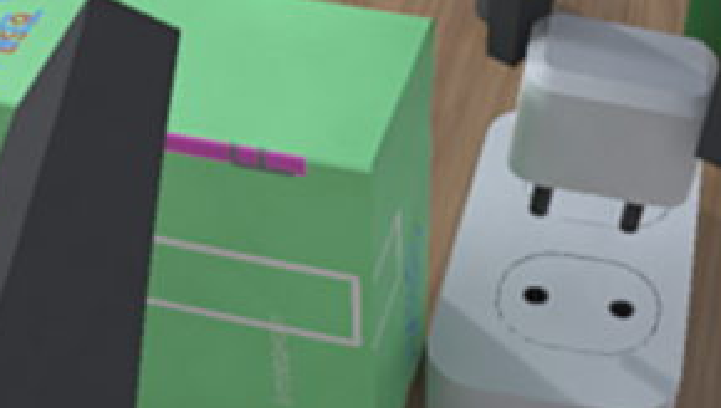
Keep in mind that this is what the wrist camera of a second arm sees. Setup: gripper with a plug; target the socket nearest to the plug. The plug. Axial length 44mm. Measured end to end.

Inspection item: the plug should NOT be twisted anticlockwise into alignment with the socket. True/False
True
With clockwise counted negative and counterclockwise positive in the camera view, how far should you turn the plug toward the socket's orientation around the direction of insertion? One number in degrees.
-3°
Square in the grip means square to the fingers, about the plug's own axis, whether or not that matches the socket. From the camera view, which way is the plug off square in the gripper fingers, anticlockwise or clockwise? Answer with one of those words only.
anticlockwise
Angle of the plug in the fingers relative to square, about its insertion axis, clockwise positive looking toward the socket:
-24°
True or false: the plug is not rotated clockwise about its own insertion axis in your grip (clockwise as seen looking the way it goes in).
True
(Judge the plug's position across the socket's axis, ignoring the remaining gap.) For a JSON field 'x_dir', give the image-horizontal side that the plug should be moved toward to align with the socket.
right
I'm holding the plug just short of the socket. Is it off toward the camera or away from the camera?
It's off away from the camera.
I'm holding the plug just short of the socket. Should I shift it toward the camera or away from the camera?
I should shift it toward the camera.
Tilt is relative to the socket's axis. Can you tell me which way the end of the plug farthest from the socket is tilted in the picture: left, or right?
Right
